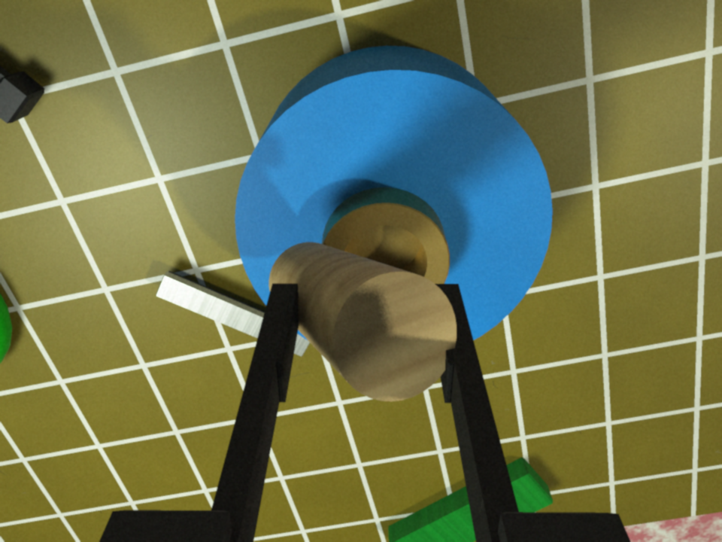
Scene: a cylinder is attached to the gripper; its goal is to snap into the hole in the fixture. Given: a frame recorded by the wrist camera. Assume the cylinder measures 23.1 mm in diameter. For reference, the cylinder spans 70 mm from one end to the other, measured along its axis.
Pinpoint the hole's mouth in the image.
x=384, y=264
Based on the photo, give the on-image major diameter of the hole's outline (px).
85
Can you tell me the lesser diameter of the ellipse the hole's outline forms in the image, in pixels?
75
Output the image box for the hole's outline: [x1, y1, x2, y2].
[342, 225, 427, 301]
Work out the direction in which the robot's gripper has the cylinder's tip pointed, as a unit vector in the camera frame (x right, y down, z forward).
[-0.30, -0.12, 0.95]
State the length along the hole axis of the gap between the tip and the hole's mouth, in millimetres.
12.4
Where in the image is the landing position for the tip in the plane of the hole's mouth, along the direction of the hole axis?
x=312, y=262
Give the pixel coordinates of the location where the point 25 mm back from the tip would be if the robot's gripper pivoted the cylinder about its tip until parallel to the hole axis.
x=300, y=331
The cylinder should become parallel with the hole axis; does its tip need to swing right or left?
right
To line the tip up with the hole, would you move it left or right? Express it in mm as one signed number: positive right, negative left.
21.8
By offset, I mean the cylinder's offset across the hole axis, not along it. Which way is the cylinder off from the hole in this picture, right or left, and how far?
Left, 21.8 mm
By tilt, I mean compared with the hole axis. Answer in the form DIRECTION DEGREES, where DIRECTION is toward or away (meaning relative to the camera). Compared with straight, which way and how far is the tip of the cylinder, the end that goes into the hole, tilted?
away 22
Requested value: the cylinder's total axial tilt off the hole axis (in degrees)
27
